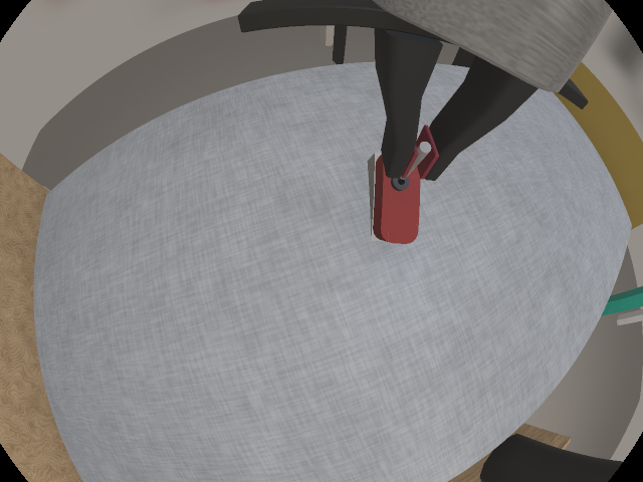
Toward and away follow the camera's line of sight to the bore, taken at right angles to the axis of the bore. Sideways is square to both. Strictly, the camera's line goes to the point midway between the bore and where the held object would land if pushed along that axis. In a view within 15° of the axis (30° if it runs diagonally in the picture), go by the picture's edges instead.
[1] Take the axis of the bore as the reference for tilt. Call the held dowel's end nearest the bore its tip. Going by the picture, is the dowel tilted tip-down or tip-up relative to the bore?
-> tip-down
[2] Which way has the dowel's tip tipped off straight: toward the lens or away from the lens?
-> Away from the lens, by 9°.
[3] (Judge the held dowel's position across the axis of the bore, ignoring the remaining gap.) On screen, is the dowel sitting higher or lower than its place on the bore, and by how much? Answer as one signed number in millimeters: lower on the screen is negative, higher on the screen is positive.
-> +2.9 mm
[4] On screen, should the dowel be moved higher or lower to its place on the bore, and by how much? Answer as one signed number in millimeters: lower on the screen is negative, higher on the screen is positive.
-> -2.9 mm
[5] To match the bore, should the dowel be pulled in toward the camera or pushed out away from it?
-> Pushed out
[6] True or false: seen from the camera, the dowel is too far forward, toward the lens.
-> True
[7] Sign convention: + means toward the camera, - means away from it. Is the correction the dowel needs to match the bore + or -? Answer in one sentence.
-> The correction is -.
